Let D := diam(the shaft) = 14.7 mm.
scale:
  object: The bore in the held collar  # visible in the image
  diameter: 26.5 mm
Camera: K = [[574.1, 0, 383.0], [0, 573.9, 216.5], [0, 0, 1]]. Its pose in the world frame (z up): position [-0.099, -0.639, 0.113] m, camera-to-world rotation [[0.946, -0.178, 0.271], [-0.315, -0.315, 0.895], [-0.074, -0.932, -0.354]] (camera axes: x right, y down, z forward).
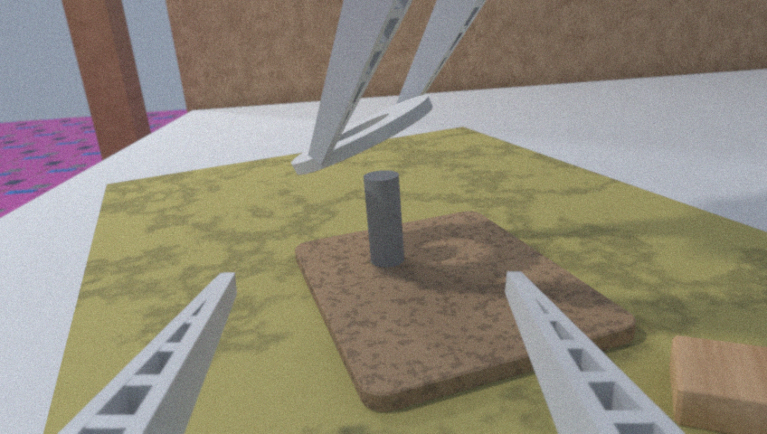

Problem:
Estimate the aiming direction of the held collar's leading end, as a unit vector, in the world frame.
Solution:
[0.33, -0.18, -0.93]

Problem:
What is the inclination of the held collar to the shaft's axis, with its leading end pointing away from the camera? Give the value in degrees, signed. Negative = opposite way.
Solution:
-5

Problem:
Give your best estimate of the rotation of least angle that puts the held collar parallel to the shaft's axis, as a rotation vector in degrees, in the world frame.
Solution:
[11, 19, 0]

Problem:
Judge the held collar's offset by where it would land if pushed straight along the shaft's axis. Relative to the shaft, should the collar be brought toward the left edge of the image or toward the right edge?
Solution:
It should be brought toward the right edge.

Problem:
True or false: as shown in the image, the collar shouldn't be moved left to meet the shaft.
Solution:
True

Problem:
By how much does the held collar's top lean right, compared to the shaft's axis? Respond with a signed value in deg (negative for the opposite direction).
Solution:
-21

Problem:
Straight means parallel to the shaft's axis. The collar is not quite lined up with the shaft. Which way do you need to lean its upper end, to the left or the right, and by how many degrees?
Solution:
To the right, 21°

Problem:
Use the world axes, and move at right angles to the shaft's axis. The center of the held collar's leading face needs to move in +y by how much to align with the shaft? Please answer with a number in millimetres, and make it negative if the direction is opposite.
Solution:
-0.1

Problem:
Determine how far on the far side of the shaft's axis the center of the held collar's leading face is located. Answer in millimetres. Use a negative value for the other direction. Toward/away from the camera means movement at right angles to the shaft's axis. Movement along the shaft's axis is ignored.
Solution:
-1.5

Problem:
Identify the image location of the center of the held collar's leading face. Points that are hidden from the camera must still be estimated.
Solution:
[364, 139]

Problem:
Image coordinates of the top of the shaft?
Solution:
[381, 175]

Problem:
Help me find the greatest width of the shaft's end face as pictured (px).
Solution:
35 px

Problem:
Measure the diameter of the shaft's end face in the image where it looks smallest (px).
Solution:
10 px

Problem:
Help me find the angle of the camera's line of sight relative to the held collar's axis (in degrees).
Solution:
83 degrees

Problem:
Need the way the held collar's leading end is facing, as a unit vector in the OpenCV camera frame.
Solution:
[0.43, 0.87, 0.25]

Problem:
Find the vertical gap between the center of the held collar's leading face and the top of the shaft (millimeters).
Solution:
15.8 mm

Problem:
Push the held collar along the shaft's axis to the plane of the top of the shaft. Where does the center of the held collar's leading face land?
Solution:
[367, 177]
